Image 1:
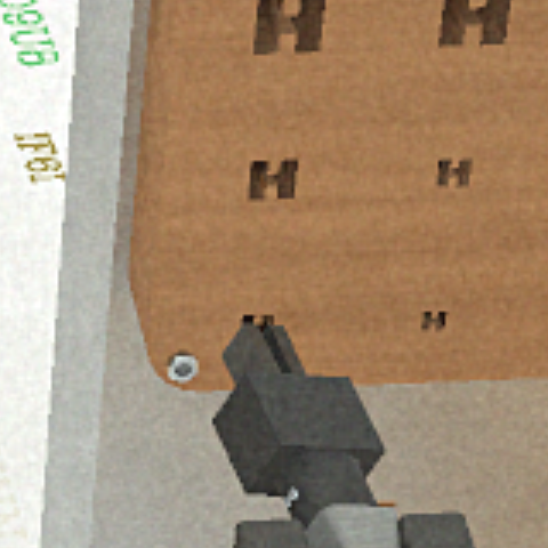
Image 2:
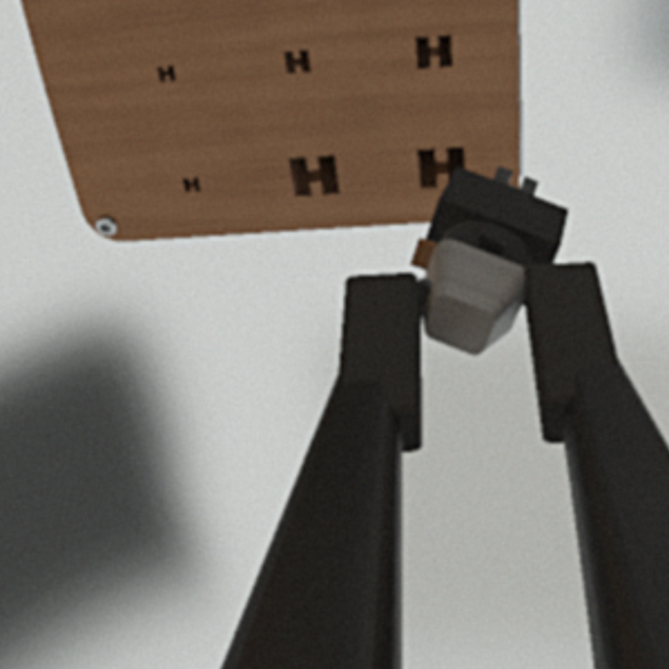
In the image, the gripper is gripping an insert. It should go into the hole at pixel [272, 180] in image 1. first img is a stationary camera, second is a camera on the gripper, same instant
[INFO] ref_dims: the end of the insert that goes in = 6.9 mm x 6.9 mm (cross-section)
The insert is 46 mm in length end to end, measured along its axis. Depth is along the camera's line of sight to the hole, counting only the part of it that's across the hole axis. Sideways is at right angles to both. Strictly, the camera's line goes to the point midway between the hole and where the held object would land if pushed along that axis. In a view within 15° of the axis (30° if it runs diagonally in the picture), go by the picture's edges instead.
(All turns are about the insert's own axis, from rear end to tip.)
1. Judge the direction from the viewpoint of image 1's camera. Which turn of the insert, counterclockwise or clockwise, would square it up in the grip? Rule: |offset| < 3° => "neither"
Counterclockwise

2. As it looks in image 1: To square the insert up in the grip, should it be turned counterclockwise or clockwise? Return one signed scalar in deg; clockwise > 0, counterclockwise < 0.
-22

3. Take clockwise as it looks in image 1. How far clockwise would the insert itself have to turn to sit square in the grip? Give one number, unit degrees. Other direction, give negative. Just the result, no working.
-22

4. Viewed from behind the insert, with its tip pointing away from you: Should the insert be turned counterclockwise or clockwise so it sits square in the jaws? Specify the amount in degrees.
Counterclockwise, 22°

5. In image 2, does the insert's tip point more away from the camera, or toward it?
Away
